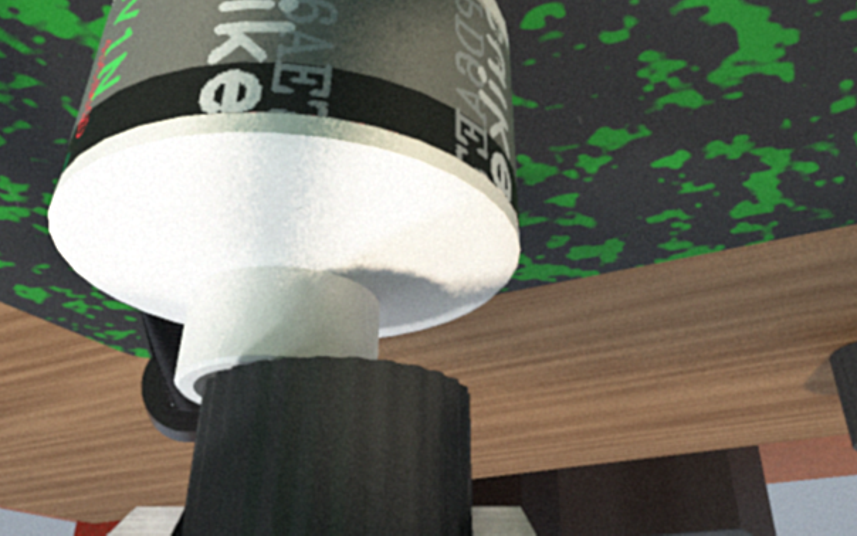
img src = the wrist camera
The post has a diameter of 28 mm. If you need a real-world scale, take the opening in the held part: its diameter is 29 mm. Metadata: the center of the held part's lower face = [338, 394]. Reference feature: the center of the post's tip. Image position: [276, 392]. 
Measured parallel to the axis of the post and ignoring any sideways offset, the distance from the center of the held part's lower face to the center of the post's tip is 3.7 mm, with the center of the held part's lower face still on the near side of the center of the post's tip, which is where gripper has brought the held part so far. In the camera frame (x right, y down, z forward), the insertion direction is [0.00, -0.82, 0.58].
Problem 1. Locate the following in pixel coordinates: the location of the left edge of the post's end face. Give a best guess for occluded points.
[178, 387]
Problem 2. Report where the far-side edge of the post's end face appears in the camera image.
[276, 417]
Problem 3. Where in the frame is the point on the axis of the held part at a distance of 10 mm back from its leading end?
[333, 479]
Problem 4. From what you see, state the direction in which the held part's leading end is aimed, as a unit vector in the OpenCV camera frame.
[0.00, -0.84, 0.55]
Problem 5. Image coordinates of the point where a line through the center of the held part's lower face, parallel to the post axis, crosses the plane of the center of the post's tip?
[340, 366]
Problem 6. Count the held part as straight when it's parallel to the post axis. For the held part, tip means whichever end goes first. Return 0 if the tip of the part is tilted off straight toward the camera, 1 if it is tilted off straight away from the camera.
0
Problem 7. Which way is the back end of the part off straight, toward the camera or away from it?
Away from the camera, by 2°.
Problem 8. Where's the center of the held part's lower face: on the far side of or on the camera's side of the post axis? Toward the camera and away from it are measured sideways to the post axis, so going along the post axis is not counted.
Camera's side
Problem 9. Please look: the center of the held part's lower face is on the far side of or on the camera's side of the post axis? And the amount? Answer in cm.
1.3 cm to the camera's side
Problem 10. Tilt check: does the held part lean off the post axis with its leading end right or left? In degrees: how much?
0°
